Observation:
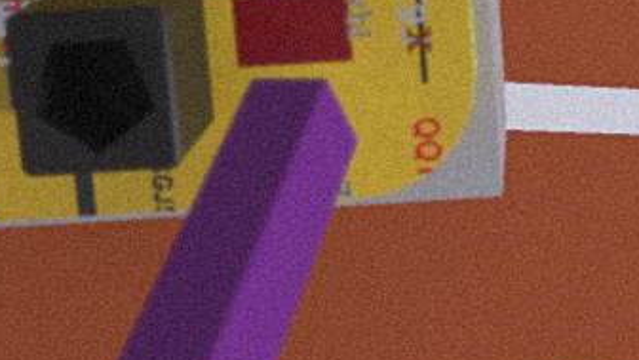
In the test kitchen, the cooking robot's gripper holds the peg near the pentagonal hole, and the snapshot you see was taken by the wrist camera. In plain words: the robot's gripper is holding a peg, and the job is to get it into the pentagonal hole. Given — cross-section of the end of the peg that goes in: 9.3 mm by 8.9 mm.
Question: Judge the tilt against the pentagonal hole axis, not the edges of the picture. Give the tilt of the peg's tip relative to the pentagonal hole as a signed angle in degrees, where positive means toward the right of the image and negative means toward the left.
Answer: +7°
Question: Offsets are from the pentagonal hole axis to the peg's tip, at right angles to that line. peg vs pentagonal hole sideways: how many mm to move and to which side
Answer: 17 mm, left
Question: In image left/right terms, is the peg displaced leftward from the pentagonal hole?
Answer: No
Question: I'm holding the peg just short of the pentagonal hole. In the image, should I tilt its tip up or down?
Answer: Down
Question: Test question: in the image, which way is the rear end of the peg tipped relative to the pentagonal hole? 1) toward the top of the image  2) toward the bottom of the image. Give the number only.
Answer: 2
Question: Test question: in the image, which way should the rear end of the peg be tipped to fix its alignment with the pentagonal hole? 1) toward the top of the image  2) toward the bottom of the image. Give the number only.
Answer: 1
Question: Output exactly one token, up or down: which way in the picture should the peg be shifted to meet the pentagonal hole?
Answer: up
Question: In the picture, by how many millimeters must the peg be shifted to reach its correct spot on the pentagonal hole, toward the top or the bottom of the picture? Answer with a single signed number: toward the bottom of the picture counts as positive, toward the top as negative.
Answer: -1 mm
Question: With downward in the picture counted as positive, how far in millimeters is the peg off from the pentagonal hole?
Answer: +1 mm
